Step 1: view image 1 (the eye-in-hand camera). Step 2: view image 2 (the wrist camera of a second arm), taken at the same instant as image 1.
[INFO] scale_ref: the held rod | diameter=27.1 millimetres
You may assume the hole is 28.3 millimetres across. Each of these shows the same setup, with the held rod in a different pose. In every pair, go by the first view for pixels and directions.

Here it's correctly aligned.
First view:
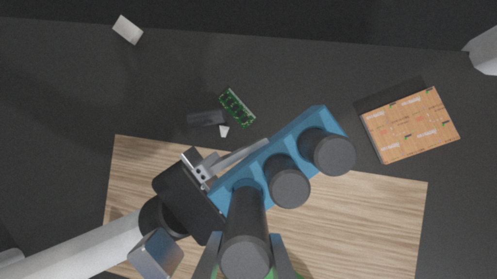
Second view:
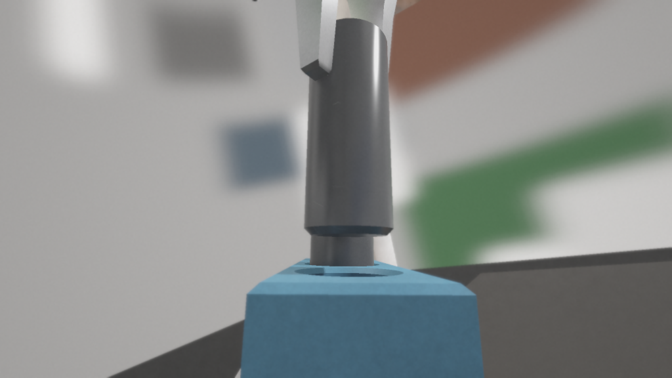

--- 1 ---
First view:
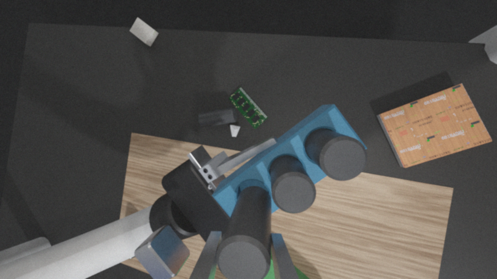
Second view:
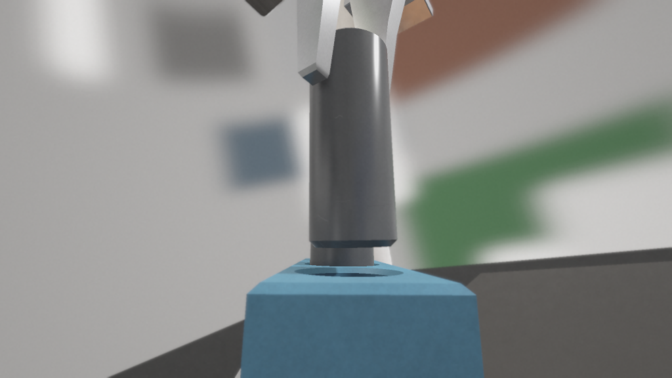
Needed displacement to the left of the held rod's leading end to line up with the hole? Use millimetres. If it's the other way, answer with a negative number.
+2.2

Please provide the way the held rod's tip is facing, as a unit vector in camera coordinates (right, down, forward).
[0.12, -0.15, 0.98]

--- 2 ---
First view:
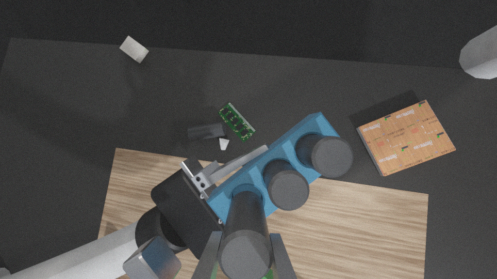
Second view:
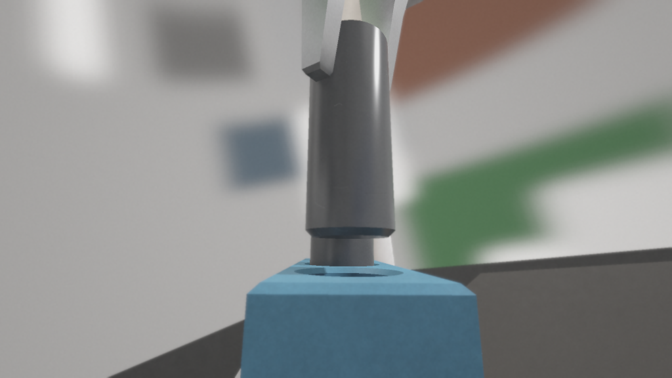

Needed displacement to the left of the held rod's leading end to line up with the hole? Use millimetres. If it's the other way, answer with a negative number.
0.0

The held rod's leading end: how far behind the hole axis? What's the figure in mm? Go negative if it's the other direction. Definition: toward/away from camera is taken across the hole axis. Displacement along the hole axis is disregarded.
+0.6

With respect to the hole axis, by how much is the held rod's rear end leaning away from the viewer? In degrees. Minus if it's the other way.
-1

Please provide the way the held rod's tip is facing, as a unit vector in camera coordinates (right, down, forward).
[0.00, -0.04, 1.00]

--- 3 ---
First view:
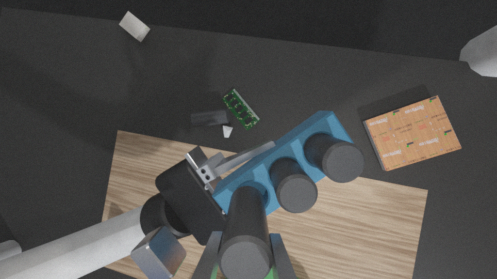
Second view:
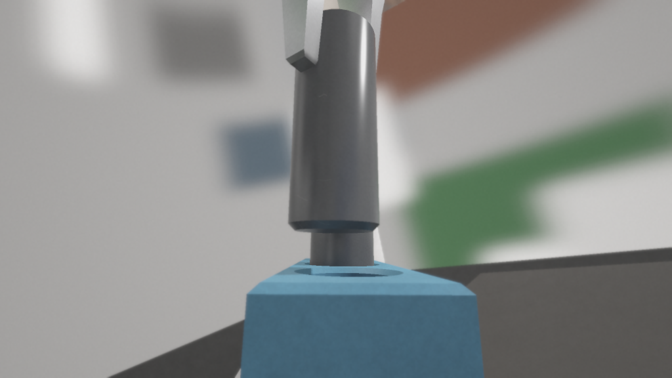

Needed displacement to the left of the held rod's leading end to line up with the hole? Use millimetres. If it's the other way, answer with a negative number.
-4.3

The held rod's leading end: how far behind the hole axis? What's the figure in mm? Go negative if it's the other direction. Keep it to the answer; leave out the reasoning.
-2.5

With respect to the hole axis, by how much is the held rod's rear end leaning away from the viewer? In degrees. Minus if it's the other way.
0

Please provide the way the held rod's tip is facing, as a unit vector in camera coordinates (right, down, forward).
[0.01, -0.15, 0.99]

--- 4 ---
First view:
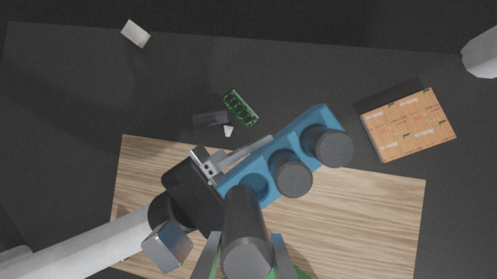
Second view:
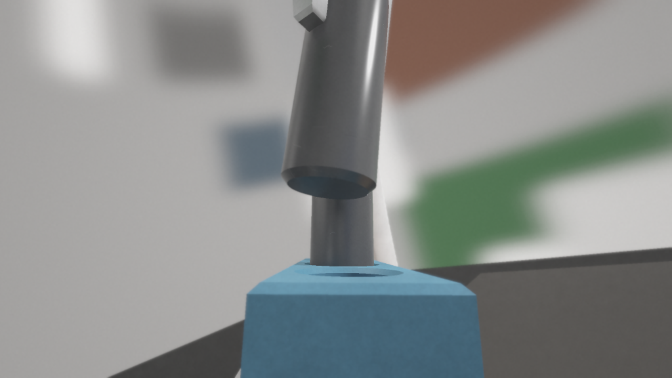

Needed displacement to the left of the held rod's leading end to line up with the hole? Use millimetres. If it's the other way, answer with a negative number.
-10.3

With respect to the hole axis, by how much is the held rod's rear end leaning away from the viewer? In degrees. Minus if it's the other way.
+2

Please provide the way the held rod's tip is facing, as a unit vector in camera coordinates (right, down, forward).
[-0.09, -0.18, 0.98]

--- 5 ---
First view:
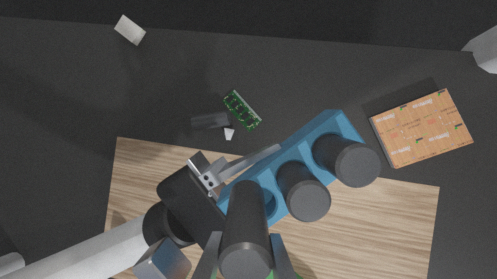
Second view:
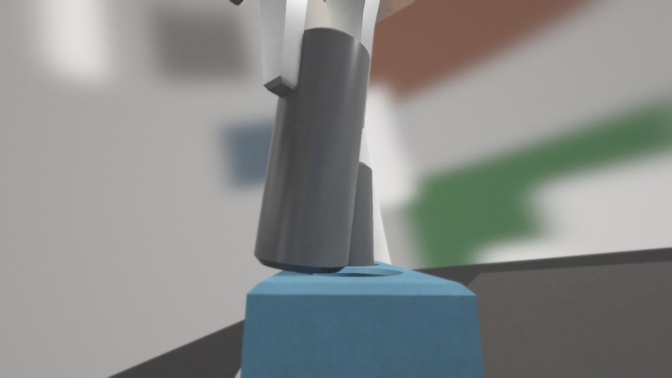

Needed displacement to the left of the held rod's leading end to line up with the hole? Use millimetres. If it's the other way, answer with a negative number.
-9.6

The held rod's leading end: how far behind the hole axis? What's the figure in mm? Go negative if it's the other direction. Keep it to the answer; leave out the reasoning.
-10.2

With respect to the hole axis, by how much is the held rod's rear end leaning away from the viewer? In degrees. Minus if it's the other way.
+7

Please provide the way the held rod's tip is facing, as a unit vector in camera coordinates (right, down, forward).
[0.00, -0.27, 0.96]
